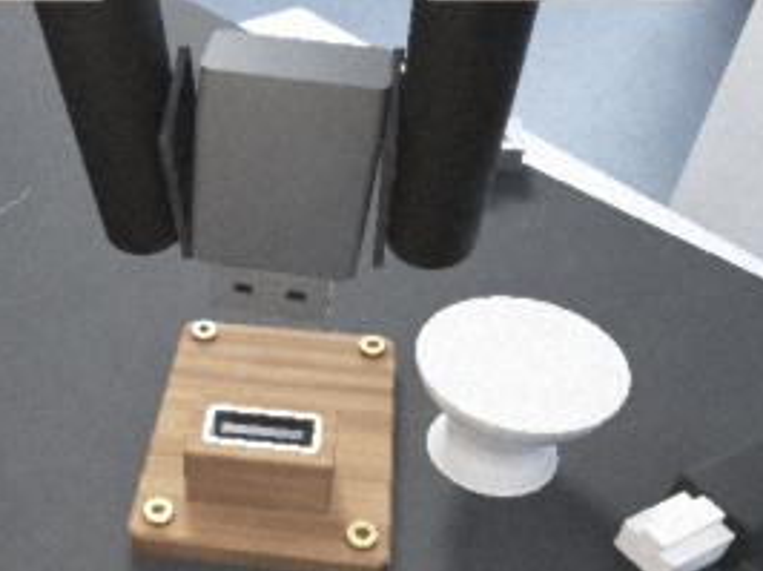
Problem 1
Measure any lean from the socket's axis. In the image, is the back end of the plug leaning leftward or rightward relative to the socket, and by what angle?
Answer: Rightward, 3°
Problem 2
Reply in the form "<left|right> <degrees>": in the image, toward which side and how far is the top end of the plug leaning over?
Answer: right 3
